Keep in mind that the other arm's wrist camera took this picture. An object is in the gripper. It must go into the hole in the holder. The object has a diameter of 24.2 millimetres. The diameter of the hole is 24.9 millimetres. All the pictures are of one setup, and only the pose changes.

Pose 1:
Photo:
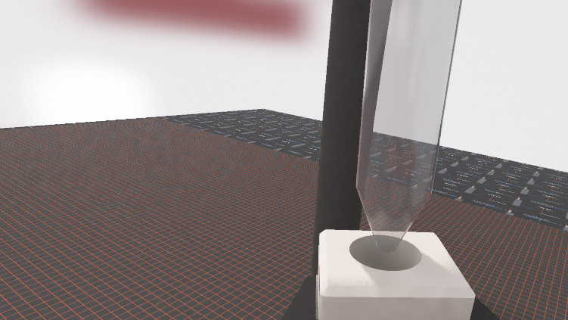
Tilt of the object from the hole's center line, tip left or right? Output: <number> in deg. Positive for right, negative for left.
0
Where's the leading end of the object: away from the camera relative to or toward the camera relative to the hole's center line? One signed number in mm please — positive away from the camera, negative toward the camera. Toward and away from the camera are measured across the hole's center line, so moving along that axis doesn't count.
+0.1
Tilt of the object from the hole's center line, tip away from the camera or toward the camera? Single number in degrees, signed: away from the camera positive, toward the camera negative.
0
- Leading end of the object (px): (386, 248)

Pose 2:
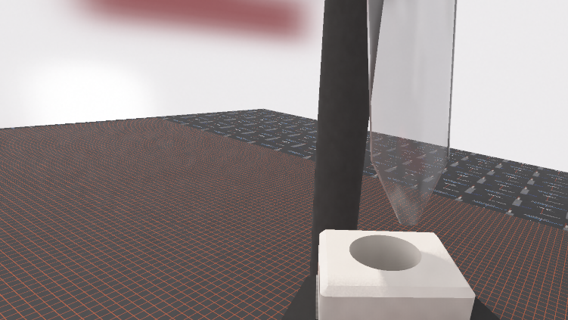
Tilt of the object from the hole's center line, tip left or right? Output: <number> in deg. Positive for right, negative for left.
+7
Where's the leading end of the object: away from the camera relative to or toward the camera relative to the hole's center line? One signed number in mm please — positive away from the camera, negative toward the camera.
+1.8
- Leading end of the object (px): (408, 221)

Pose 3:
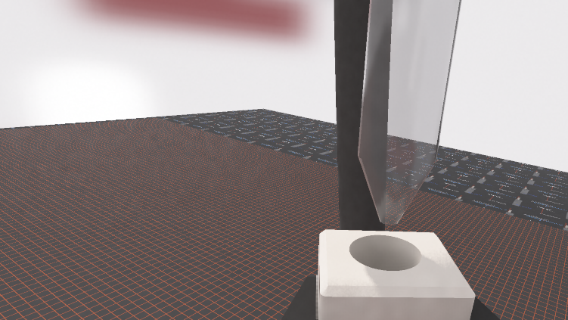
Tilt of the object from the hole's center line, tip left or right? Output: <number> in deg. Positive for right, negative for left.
0
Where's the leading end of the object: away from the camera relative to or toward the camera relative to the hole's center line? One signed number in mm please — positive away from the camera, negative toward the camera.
0.0
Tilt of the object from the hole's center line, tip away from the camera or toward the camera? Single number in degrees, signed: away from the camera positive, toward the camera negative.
0
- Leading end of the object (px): (388, 221)

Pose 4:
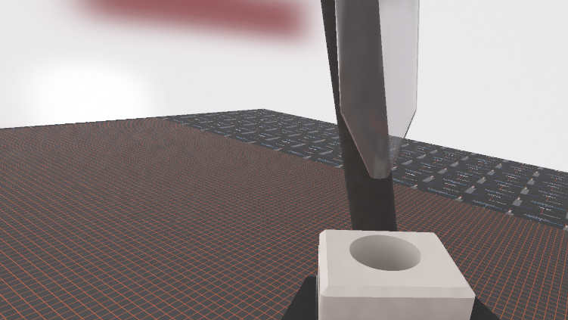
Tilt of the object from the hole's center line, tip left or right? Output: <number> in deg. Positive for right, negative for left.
+6
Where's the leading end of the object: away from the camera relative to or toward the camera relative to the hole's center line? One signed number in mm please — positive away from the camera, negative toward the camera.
+7.6
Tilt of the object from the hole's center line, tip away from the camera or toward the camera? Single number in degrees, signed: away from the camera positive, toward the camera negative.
+1
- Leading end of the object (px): (379, 176)

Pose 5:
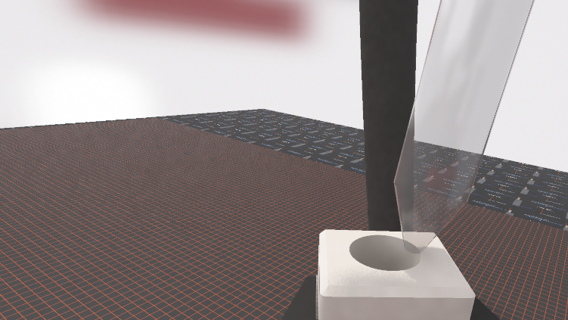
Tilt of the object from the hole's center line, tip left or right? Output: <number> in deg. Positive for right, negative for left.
-7
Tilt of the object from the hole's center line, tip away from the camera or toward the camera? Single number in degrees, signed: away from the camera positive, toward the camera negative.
-3
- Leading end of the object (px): (412, 249)

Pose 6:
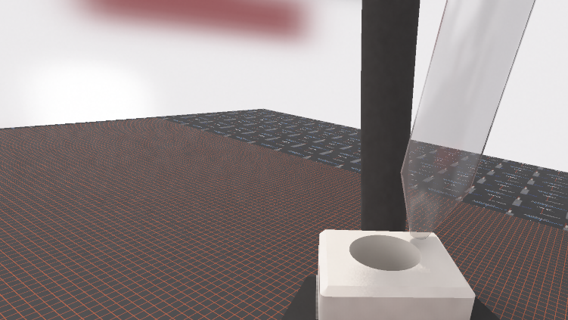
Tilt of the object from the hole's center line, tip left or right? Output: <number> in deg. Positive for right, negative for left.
-7
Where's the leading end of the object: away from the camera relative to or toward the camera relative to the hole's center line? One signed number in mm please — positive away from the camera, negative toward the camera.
+11.9
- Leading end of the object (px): (418, 235)

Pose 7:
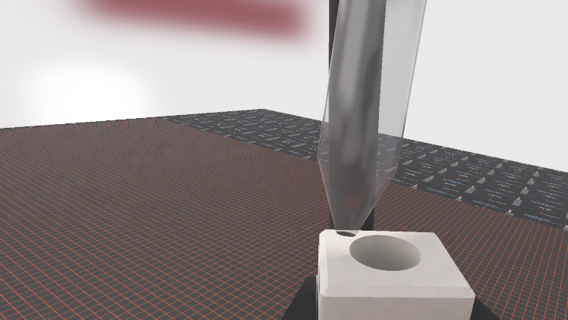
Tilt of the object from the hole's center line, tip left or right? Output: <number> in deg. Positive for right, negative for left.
-4
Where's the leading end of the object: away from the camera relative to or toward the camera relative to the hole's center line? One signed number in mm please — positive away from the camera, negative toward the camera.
-10.9
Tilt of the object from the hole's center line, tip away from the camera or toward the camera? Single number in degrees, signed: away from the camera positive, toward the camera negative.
-13
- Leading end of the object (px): (345, 234)

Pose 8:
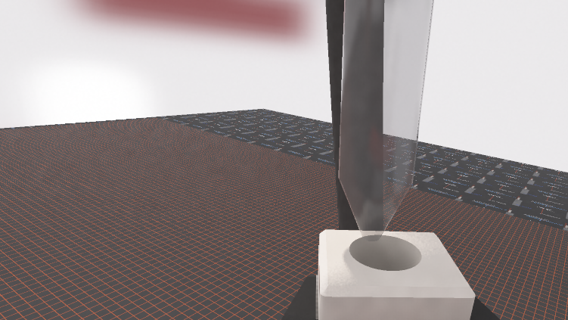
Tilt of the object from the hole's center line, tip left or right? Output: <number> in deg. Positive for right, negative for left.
+1
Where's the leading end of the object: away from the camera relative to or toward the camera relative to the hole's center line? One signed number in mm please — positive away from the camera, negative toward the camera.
+2.9
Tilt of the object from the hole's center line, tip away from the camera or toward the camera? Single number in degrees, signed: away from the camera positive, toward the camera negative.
+2
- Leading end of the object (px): (371, 237)
